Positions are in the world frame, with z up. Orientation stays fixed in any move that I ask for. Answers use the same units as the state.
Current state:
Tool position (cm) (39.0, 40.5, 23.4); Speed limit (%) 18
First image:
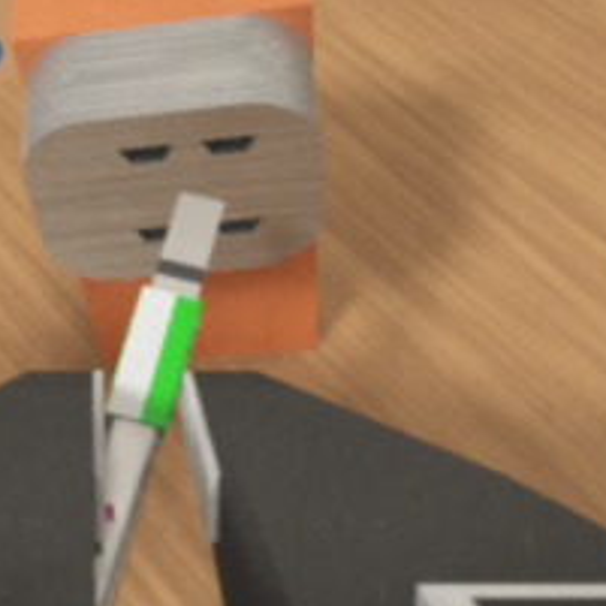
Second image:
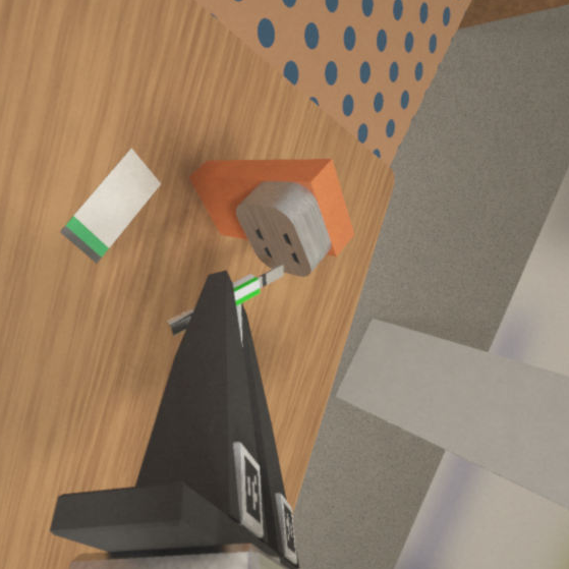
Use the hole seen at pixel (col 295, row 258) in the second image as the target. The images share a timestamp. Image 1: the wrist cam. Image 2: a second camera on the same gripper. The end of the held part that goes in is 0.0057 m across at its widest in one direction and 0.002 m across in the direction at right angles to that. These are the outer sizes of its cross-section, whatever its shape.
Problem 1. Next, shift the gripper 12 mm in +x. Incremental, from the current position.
(1.2, 0.0, 0.0)
